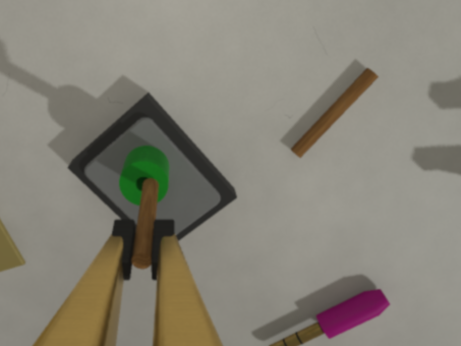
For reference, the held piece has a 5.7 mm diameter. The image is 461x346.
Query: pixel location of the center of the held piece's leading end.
[150, 185]
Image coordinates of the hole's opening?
[143, 184]
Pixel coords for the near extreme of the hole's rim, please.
[144, 176]
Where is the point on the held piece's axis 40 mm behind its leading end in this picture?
[142, 255]
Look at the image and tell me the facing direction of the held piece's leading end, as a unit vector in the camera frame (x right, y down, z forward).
[0.01, -0.49, 0.87]
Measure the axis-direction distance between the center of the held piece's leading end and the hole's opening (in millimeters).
1 mm
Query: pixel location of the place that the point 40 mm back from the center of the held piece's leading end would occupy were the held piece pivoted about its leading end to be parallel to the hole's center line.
[142, 245]
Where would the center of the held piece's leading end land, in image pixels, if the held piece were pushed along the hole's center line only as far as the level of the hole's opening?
[151, 183]
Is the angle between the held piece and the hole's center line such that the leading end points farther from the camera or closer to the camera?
closer
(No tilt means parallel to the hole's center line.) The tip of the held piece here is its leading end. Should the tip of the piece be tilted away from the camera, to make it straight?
Yes
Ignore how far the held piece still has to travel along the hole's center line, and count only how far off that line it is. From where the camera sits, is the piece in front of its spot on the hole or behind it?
in front
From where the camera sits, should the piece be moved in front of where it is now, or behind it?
behind
